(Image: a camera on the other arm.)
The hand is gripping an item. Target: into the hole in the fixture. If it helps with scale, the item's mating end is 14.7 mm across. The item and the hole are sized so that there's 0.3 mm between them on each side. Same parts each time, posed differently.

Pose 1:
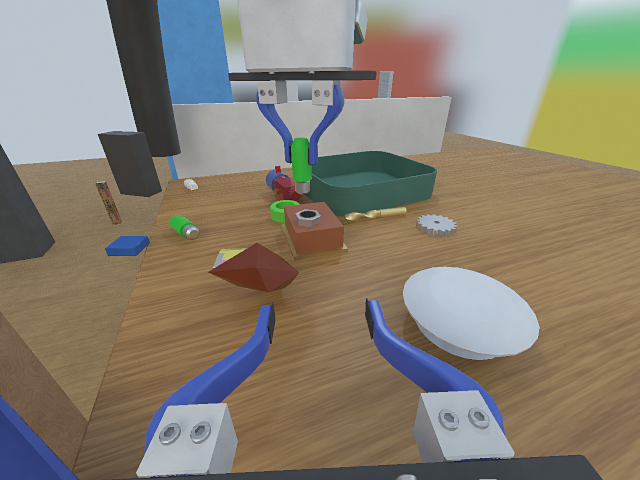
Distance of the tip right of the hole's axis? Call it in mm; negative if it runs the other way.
-4.4
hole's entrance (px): (307, 214)
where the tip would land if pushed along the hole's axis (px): (303, 214)
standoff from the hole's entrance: 23.4 mm

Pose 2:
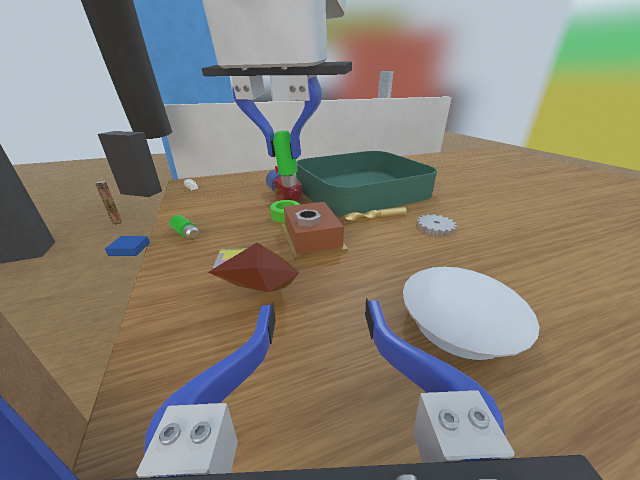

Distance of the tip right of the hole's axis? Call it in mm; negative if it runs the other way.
-16.5
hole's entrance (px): (307, 214)
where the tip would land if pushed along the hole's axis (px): (291, 212)
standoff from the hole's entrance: 29.0 mm

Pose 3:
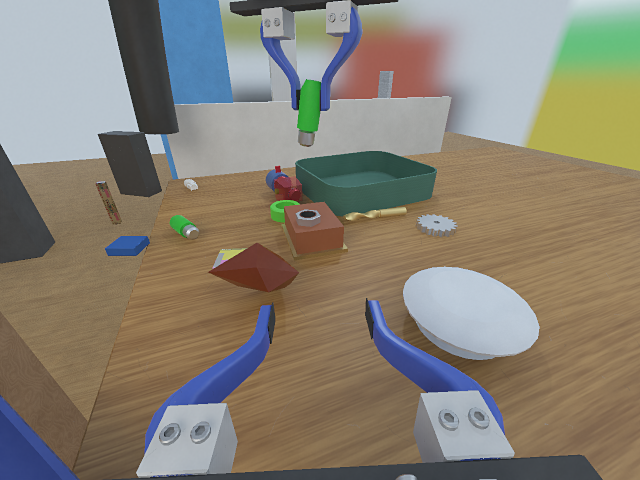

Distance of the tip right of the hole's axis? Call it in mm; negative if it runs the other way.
-0.4
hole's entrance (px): (307, 214)
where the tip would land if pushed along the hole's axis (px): (307, 215)
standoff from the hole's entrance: 69.1 mm

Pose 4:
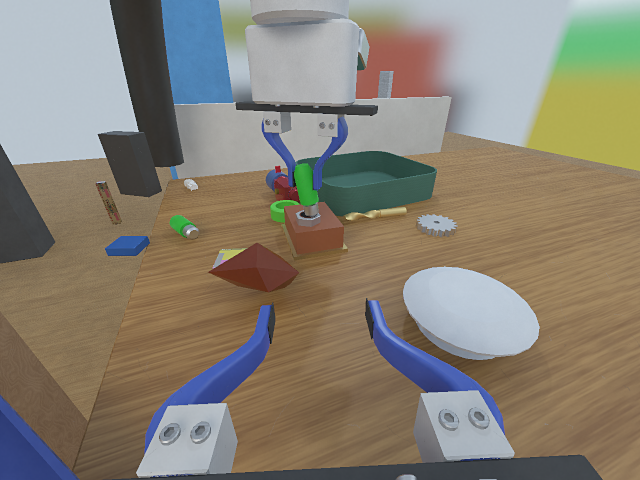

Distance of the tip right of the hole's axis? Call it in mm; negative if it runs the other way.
4.6
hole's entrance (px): (307, 214)
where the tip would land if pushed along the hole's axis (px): (312, 215)
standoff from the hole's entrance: 1.1 mm

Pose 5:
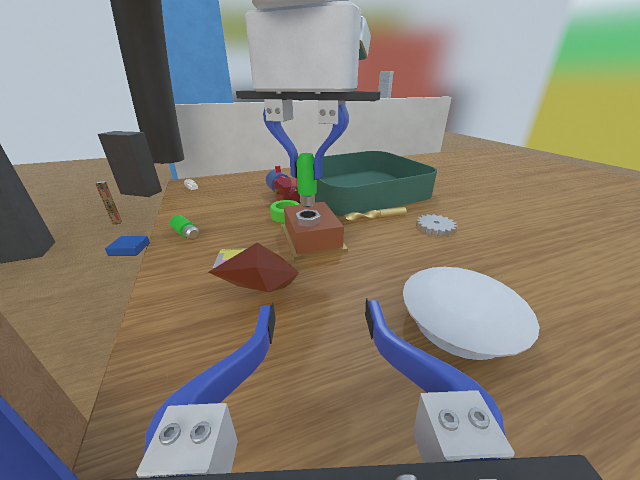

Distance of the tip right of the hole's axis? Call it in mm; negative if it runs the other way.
0.0
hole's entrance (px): (307, 214)
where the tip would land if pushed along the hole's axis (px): (307, 214)
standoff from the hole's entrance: 9.9 mm

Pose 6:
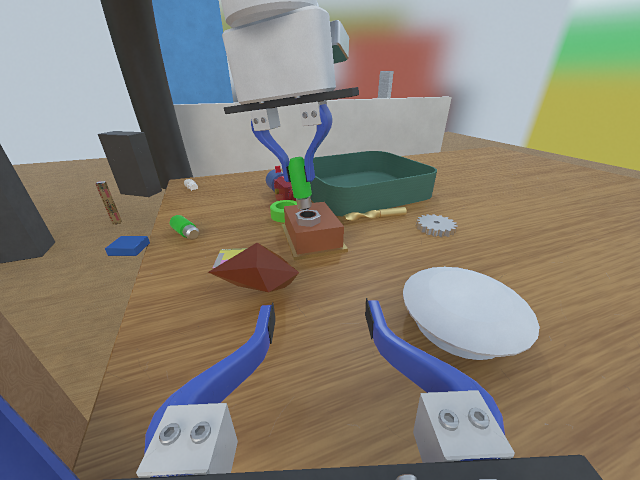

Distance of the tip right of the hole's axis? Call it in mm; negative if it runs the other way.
-2.9
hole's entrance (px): (307, 214)
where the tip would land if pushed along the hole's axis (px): (305, 213)
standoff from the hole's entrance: 5.6 mm

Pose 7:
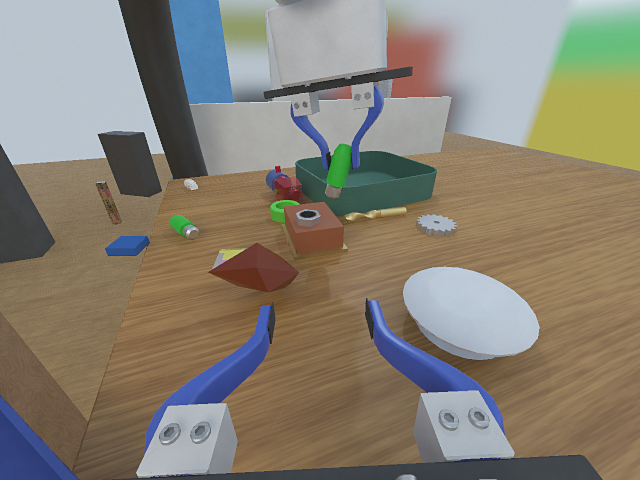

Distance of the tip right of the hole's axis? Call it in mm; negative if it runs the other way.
24.1
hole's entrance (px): (307, 214)
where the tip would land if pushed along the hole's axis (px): (331, 213)
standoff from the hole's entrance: 19.0 mm

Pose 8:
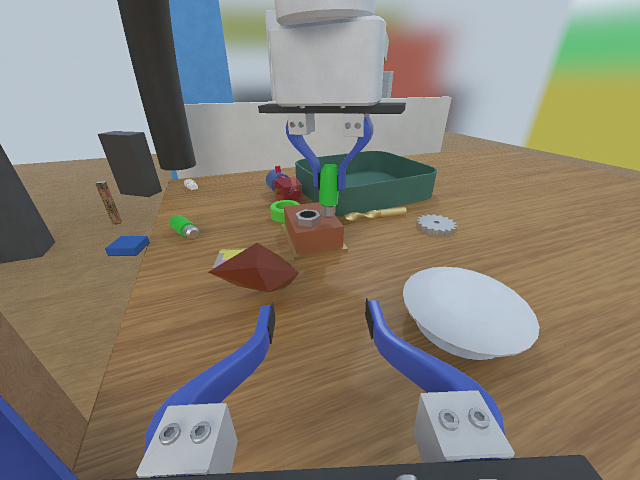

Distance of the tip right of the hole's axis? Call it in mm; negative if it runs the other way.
20.1
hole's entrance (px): (307, 214)
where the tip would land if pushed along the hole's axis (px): (327, 216)
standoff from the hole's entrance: 0.6 mm
